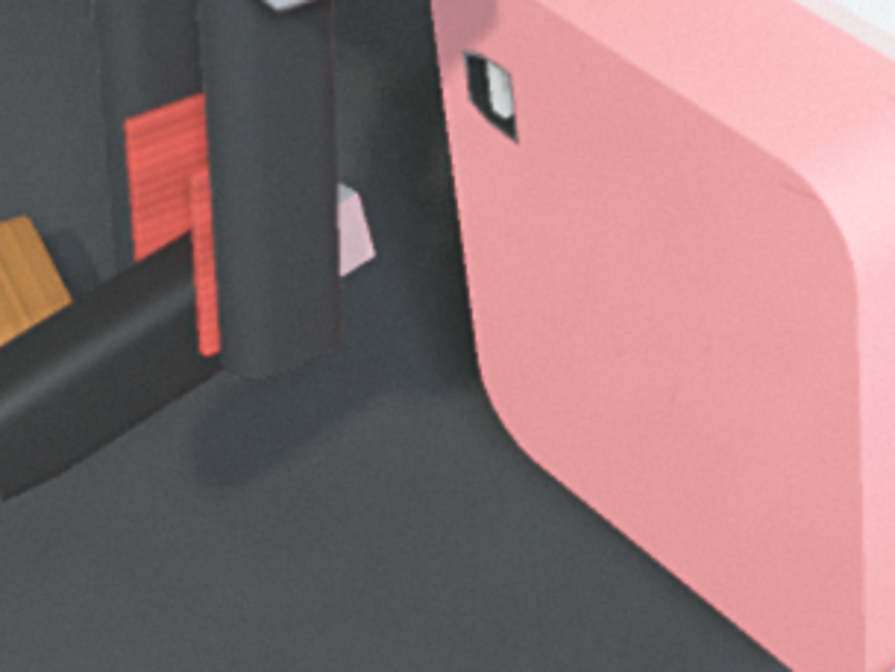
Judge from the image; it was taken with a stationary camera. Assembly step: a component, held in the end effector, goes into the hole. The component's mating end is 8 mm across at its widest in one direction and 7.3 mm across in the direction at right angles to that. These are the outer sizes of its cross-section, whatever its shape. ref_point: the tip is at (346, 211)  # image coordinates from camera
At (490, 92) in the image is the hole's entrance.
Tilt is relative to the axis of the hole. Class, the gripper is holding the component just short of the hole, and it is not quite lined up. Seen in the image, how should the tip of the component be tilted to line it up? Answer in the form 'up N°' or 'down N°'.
down 4°

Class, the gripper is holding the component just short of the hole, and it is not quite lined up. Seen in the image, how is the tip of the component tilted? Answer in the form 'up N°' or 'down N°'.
up 4°

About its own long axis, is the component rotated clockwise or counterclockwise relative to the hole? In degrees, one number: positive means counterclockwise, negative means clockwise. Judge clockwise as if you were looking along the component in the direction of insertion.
+5

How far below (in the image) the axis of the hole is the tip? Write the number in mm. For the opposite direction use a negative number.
+4.0

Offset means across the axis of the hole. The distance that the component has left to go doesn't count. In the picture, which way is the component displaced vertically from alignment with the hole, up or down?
Down

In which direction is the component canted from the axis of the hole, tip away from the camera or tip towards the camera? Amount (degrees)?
0 degrees
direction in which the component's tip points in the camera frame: [0.73, -0.50, 0.46]
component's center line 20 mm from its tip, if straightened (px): (183, 297)
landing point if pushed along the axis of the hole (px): (501, 129)
